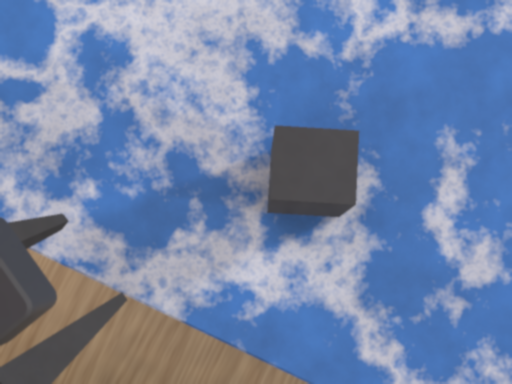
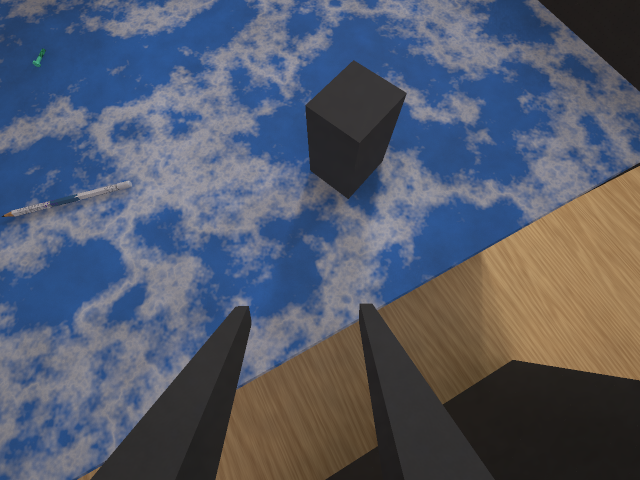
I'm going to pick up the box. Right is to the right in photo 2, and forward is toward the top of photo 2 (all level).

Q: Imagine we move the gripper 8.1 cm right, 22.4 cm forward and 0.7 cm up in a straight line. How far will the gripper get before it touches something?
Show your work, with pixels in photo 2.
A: Path of the gripper's tip: (304, 312) to (411, 18)
Height above the table: 11.5 cm to 12.1 cm
Nothing is in the way.
Answer: All the way
